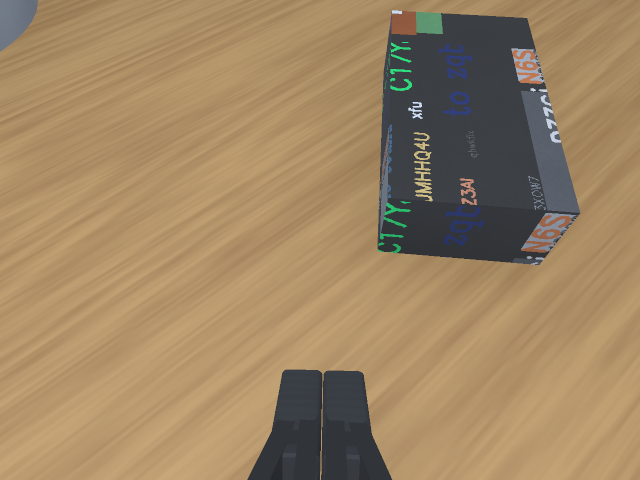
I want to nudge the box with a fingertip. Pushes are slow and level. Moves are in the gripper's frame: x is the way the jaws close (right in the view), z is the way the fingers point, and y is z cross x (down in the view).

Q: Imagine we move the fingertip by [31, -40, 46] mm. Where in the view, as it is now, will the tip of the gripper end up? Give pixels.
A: [426, 189]

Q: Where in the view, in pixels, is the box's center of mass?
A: [458, 125]

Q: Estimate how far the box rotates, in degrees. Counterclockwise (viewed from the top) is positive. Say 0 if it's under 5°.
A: 0

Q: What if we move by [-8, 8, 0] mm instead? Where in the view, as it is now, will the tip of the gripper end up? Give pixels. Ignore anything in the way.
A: [288, 414]
